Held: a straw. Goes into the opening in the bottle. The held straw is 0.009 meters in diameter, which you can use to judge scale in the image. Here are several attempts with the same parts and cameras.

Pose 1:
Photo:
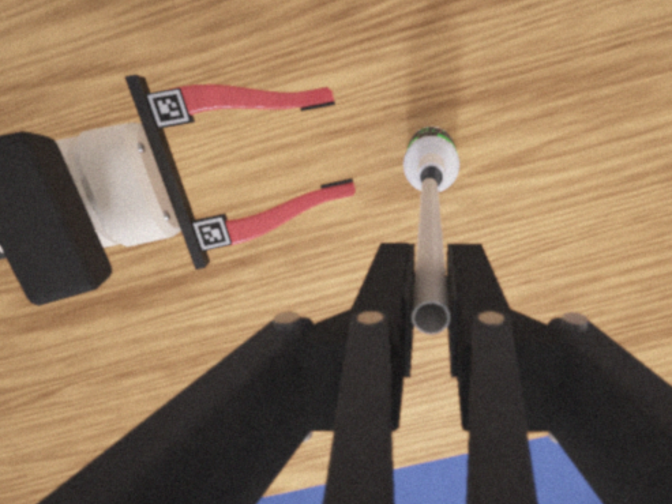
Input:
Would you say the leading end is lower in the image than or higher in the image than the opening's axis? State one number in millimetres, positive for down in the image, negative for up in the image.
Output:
4.6

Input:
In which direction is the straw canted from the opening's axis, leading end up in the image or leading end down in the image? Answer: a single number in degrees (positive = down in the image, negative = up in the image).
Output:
2

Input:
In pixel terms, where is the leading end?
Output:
(429, 186)

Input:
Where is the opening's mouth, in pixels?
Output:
(431, 177)

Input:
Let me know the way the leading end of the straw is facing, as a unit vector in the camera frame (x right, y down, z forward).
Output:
[0.00, -0.37, 0.93]

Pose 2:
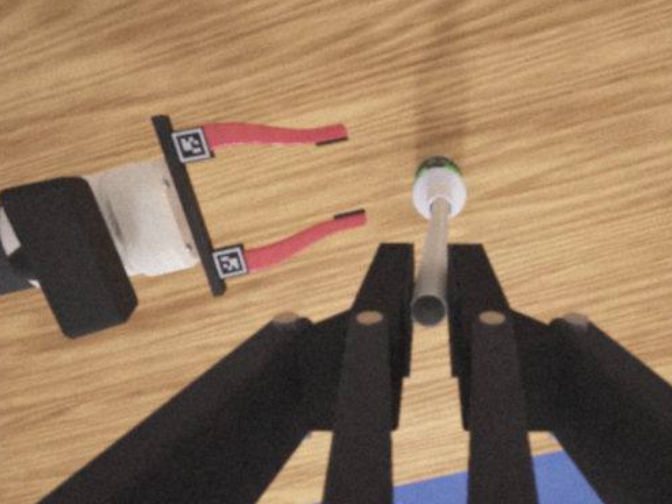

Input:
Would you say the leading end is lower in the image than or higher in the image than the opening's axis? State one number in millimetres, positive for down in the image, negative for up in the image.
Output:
-4.6

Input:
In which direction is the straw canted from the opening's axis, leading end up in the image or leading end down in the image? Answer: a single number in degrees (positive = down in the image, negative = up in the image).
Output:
6

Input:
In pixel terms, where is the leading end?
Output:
(440, 204)

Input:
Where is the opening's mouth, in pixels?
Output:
(440, 209)

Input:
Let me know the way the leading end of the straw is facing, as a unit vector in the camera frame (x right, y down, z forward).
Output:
[0.04, -0.29, 0.95]
